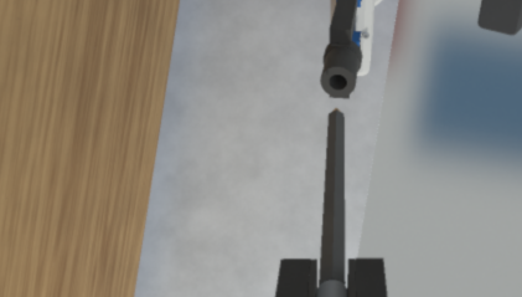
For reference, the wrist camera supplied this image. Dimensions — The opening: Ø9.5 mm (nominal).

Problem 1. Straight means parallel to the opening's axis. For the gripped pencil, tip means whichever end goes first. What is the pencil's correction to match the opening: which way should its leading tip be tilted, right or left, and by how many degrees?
Right, 4 degrees
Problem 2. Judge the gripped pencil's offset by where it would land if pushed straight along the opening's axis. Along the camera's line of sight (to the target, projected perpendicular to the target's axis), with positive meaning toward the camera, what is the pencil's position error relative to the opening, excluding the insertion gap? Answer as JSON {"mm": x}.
{"mm": -10}
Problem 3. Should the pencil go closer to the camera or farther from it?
Closer
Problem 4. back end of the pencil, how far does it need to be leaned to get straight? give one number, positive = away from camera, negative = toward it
+9°
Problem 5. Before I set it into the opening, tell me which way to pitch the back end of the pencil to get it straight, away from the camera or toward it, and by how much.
Away from the camera by 9°
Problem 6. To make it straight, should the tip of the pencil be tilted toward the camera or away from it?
The tip should be tilted 9° toward the camera.
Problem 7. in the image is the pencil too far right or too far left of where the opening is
too far right
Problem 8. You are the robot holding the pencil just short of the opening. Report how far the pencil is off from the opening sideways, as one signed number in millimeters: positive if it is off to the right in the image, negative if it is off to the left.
+2 mm
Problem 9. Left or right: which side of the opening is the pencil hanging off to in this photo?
right
